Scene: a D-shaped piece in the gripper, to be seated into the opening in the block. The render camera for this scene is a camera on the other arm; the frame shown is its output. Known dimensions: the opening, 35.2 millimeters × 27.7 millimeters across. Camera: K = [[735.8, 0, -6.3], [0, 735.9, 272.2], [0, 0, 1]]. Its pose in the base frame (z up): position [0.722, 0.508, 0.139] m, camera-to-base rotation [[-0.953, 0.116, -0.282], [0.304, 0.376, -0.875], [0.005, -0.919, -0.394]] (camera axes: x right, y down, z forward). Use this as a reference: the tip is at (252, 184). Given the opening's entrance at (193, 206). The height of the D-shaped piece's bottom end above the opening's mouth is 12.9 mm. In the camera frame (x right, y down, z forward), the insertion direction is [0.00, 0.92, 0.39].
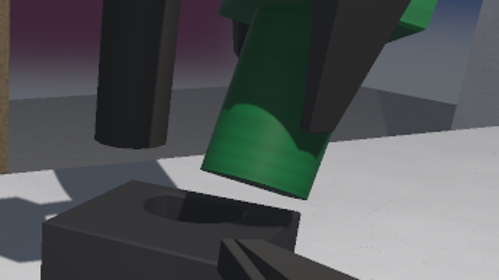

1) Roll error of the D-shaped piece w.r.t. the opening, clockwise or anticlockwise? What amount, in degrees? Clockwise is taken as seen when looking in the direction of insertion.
32 deg anticlockwise
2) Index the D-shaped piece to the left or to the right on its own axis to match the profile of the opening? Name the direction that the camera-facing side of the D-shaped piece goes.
left
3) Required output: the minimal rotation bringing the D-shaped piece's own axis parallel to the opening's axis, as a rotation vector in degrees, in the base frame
[-8, 20, 0]
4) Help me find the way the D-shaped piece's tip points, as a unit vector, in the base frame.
[0.34, 0.13, -0.93]
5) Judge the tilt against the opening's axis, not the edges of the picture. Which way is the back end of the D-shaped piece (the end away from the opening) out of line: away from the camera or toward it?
Away from the camera
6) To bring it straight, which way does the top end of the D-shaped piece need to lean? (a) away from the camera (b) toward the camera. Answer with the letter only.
b
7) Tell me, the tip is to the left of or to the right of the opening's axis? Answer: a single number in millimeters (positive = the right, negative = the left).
18.4
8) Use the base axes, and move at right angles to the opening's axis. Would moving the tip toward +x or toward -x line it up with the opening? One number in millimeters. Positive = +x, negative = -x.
8.3
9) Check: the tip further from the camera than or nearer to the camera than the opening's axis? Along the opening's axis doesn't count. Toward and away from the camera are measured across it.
nearer
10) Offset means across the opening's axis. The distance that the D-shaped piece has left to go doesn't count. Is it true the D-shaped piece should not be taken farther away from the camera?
No
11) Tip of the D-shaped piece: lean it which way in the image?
Right
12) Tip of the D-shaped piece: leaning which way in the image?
Left
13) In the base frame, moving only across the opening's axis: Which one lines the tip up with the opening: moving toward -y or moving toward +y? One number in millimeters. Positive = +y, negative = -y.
-20.0
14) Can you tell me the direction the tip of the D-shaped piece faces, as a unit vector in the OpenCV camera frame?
[-0.29, 0.94, 0.15]
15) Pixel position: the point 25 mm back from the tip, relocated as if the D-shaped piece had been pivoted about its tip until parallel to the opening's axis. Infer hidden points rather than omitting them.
(263, 107)
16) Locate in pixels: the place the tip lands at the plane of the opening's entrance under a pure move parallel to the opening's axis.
(247, 221)
